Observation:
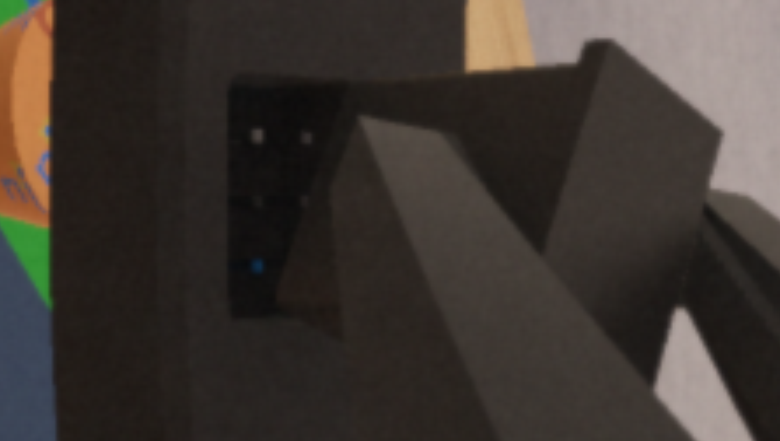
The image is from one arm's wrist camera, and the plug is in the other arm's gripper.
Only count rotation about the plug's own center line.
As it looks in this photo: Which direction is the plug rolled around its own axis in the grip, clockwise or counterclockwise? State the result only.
Clockwise
